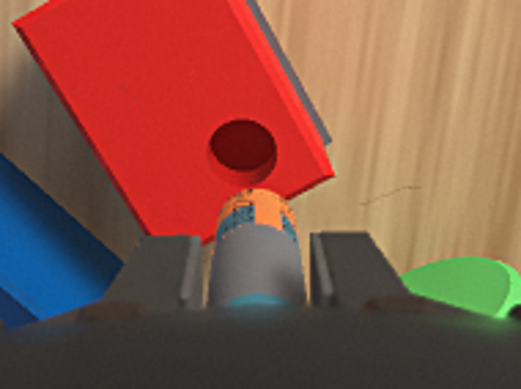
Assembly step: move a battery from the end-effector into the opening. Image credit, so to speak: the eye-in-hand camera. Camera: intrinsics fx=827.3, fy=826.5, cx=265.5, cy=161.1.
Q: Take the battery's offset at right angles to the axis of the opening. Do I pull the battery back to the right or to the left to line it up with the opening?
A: left

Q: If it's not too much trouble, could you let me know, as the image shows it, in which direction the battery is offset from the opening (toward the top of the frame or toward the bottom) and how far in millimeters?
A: Toward the bottom of the frame, 6 mm

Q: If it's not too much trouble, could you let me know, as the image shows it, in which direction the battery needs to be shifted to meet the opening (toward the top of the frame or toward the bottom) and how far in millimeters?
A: Toward the top of the frame, 6 mm
